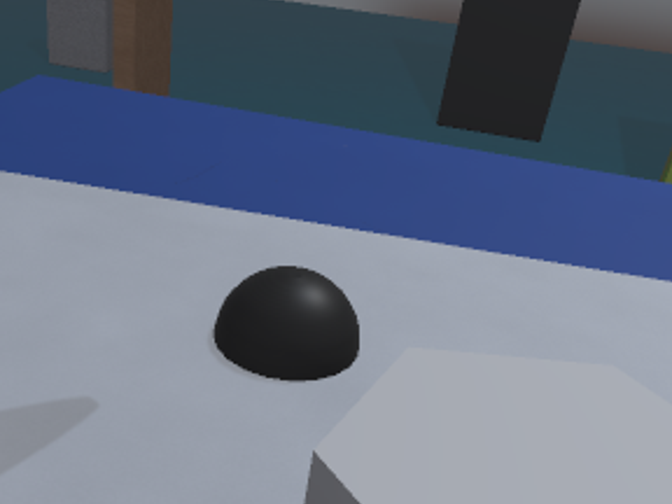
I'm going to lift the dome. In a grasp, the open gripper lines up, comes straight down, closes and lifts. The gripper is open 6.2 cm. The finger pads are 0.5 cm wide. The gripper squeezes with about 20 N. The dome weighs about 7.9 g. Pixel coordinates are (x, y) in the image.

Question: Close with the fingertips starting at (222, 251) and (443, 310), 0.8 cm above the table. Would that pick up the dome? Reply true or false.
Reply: false
